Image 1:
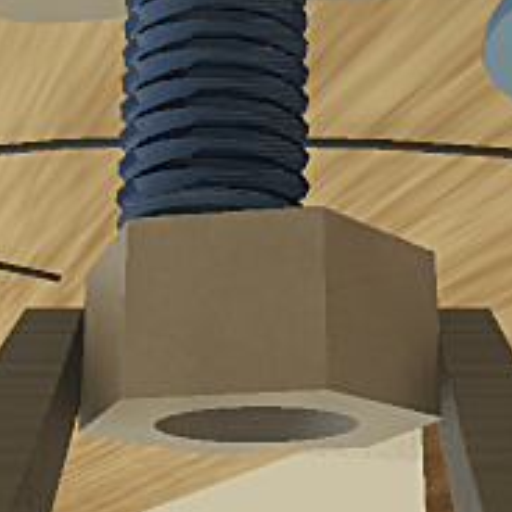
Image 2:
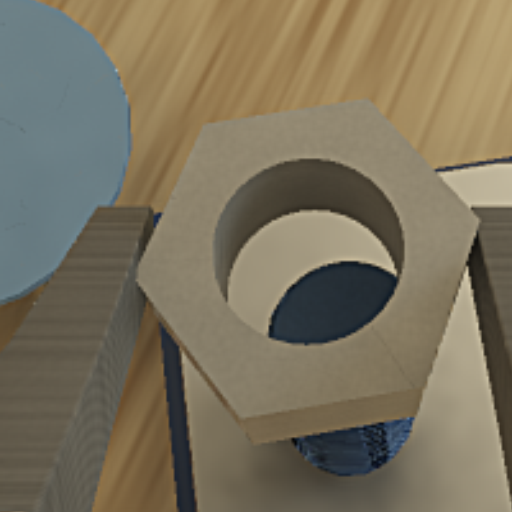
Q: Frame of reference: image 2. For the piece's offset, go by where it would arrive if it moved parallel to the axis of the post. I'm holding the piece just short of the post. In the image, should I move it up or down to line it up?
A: down
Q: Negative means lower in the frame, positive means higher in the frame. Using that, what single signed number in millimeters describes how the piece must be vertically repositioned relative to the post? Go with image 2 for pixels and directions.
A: -5.3 mm
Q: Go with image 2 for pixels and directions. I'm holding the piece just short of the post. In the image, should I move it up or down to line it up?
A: down
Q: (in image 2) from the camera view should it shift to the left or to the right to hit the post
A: to the right
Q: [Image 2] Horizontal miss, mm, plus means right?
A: -4.3 mm
